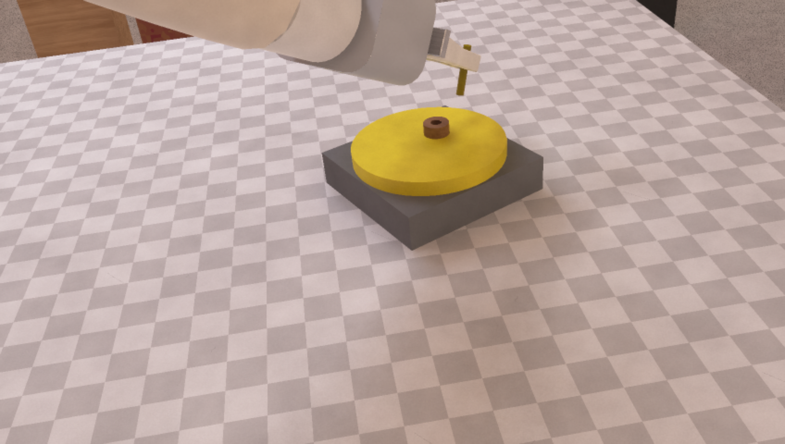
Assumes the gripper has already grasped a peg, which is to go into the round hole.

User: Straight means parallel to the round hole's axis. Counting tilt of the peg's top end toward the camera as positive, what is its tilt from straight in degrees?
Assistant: -6.3°
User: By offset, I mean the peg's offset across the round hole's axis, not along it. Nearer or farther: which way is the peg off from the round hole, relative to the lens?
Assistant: Farther
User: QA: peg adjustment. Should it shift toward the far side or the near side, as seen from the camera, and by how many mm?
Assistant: Near side, 26.3 mm
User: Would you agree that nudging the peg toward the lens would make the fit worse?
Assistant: No
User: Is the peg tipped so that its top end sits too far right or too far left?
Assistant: right
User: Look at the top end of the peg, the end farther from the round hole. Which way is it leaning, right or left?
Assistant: Right
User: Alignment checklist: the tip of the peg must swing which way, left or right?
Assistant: right
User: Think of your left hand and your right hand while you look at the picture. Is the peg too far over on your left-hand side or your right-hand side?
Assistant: It's too far over on the right-hand side.
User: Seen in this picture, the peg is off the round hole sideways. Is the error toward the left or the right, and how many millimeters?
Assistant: Toward the right, 18.0 mm
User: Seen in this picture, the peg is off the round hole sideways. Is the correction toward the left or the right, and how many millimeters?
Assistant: Toward the left, 18.0 mm
